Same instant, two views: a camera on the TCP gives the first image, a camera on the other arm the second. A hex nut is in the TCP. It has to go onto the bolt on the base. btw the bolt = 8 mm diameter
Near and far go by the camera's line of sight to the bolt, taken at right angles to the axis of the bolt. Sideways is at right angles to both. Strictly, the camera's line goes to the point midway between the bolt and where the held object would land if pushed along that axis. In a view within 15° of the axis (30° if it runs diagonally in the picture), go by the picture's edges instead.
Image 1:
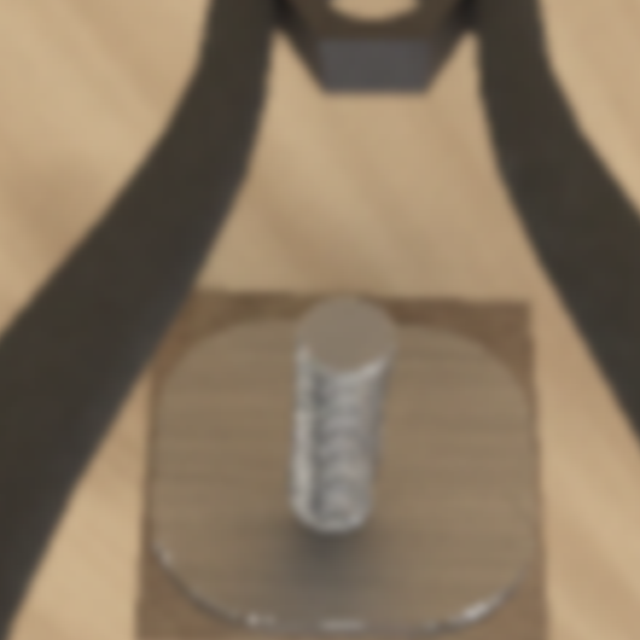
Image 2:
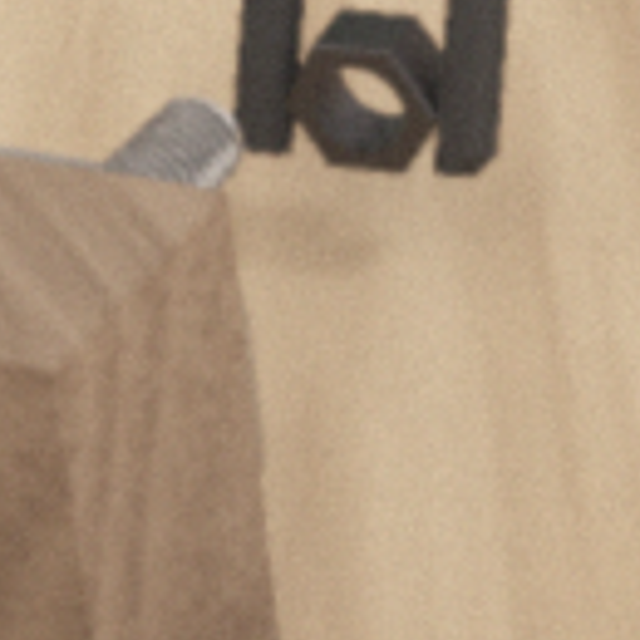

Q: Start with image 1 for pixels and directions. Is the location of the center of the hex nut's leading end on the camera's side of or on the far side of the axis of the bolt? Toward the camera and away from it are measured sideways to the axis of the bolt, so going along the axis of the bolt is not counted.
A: far side
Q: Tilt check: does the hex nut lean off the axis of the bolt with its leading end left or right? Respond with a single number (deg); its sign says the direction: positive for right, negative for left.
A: 4
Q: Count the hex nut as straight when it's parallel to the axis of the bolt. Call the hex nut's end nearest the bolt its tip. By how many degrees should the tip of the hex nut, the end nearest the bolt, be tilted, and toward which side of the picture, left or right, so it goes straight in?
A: 4° to the left
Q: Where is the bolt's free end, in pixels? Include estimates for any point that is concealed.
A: [346, 335]
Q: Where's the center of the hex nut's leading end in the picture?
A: [374, 30]
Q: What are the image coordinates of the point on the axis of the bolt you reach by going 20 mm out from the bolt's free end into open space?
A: [360, 183]
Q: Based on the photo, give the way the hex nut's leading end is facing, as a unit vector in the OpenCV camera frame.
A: [0.00, 0.70, 0.71]
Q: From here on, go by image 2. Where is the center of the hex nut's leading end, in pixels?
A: [358, 111]
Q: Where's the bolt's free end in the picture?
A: [201, 136]
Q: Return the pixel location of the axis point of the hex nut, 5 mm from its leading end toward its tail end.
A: [378, 82]
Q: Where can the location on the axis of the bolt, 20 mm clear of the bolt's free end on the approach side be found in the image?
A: [314, 27]
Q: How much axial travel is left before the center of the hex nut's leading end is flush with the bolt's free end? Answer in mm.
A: 25.0 mm
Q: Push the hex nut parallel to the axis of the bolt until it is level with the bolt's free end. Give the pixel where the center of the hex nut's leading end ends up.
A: [223, 253]
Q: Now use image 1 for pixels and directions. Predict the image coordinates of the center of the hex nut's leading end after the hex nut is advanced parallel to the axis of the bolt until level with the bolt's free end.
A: [356, 229]
